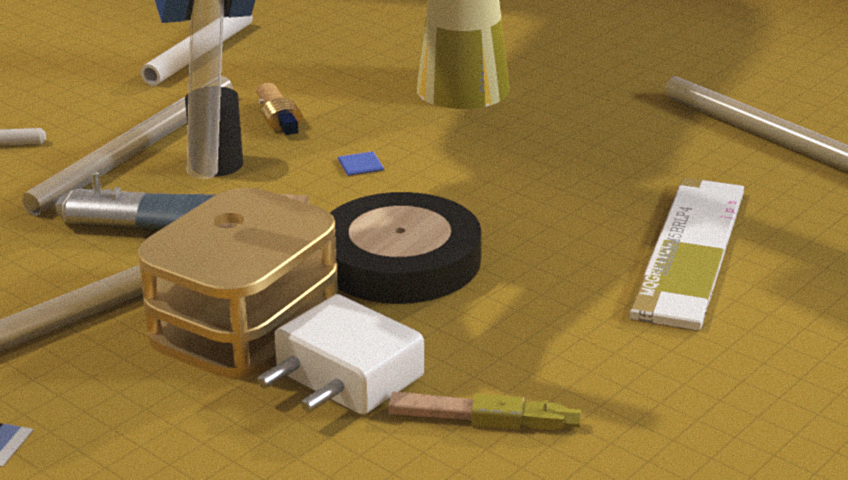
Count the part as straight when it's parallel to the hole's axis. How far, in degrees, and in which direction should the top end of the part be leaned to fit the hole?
6° to the left
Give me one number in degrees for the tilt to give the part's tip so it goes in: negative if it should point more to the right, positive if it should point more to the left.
-6°
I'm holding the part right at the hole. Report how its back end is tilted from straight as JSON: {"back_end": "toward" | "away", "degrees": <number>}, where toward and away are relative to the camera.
{"back_end": "toward", "degrees": 10}
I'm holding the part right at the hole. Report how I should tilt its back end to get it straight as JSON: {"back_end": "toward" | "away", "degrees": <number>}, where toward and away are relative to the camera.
{"back_end": "away", "degrees": 10}
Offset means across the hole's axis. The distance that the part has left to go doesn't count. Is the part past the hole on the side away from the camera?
No
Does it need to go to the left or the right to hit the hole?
right
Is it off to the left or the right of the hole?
left
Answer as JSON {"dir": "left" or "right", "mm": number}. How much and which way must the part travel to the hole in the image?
{"dir": "right", "mm": 7}
